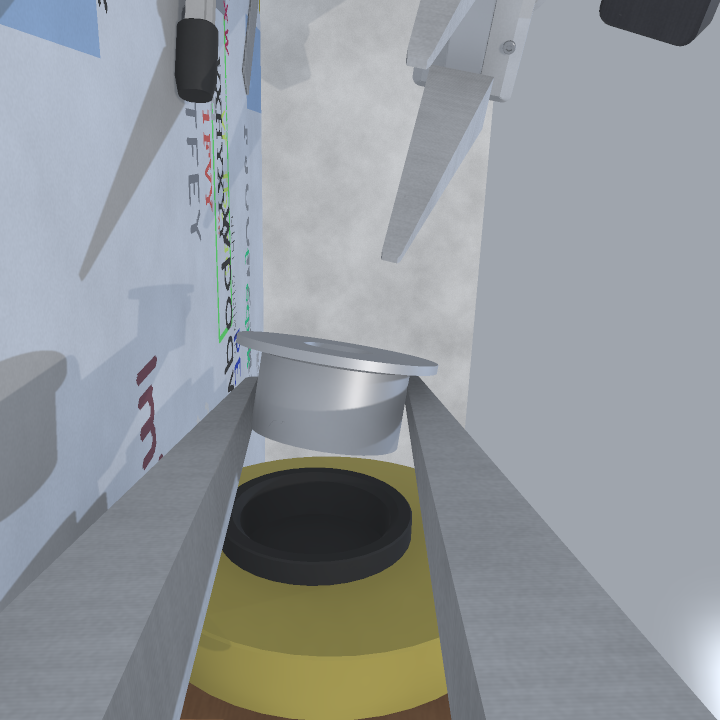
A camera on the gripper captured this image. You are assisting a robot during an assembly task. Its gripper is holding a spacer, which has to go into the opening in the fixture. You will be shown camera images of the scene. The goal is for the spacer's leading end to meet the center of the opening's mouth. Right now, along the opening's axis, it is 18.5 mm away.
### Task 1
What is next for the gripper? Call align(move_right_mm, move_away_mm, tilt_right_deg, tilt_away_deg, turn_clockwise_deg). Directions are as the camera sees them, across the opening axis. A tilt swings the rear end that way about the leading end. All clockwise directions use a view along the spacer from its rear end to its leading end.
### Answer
align(-1.7, -0.6, -8, -11, 0)
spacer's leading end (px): x=324, y=435
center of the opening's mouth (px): x=316, y=508
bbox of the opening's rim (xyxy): [239, 475, 390, 549]
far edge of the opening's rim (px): x=316, y=475
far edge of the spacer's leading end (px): x=322, y=421
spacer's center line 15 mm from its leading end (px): x=334, y=371
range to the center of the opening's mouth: 16.4 cm
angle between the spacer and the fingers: 106°
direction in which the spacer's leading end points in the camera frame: [-0.16, 0.98, 0.09]
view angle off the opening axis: 61°
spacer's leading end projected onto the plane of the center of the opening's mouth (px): x=323, y=507
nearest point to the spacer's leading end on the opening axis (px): x=317, y=436
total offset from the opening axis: 1.8 mm
